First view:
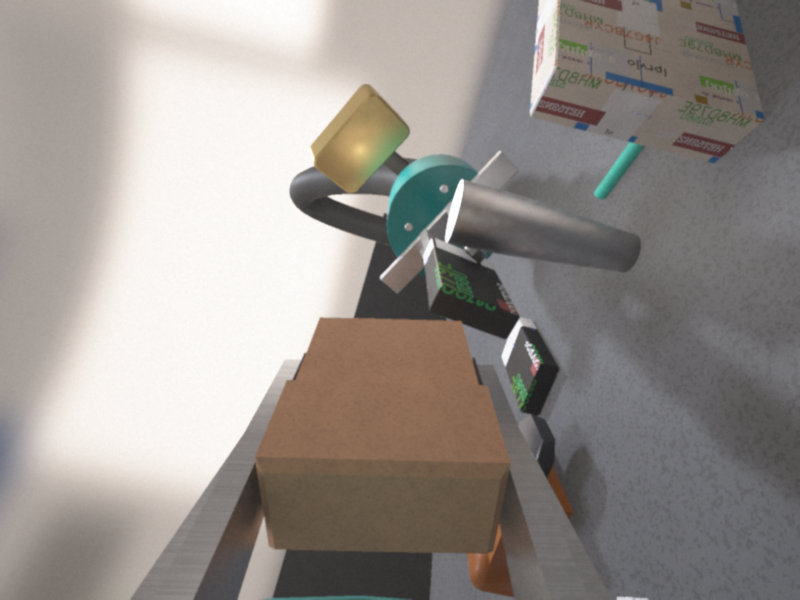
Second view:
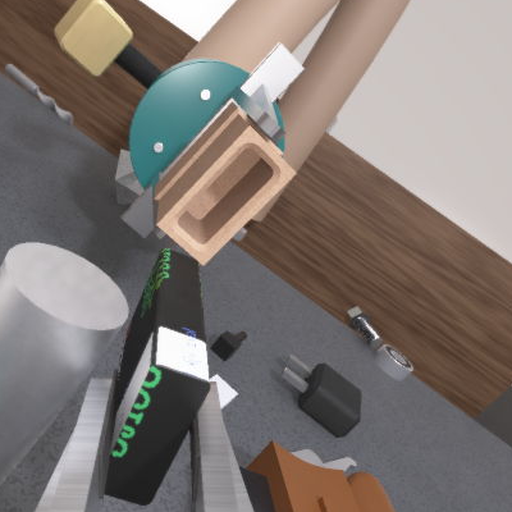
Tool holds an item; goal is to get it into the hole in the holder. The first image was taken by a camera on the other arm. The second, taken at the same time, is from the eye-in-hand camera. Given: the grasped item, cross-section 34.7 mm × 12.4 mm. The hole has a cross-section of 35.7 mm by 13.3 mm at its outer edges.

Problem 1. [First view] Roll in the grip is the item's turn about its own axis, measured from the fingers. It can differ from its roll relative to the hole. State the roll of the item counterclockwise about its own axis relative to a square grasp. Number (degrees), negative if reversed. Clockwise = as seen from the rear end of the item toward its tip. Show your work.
Across its tip, its midline runs from (434, 298) to (514, 328)
Square in the fingers, that would run from (443, 286) to (505, 339)
So it's rolled about 20° clockwise
Answer: -20

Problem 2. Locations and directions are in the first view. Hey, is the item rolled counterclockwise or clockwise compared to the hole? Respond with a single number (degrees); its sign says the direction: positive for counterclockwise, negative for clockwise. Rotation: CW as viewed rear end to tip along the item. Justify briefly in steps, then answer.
Across its tip, its midline runs from (434, 298) to (514, 328)
Matched to the hole, that would run from (430, 312) to (519, 315)
So it's rolled about 20° counterclockwise
Answer: 20

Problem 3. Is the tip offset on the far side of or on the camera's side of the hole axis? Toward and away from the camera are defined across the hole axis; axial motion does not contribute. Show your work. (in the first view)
The first view: tip at (475, 313), hole at (390, 349)
The second view: tip at (160, 302), hole at (225, 199)
Let g be the gap along the axis, d the offset away from the first view's camera, and s the offset to the right in the first view
s ≈ 31.7 mm
In the first view it looks 15.4 mm out along the axis: 0.53 g - 0.83 d + 0.18 s = 15.4
In the second view it looks 23.1 mm out along the axis: 0.27 g + 0.92 d + 0.27 s = 23.1
Solving: g = 29.5 mm, d = 7.2 mm
Answer: far side

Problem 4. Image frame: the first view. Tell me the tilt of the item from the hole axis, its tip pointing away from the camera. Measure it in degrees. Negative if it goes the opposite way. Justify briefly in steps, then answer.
Tip at (475, 313)
50 mm back along its center line: (460, 268)
If it were straight, that would be at (459, 268)
The difference has a component of 0.3 px away from the camera
At about 1.87 px/mm, that's 0.3 / 1.87 = 0.2 mm
Its rear end leans asin(0.2 / 50) = 0° that way
Answer: 0

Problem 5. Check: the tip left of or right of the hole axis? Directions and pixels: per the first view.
right

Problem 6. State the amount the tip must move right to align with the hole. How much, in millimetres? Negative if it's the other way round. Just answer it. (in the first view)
-31.7
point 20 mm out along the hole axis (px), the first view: (391, 320)
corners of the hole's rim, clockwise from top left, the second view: (249, 145), (277, 174), (203, 249), (174, 224)
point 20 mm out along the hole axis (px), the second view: (230, 216)
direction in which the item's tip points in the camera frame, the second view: [-0.01, -0.42, 0.91]
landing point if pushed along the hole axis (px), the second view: (162, 267)
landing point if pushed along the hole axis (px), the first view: (489, 354)

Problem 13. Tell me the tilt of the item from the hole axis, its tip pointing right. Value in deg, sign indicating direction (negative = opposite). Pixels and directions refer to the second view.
0
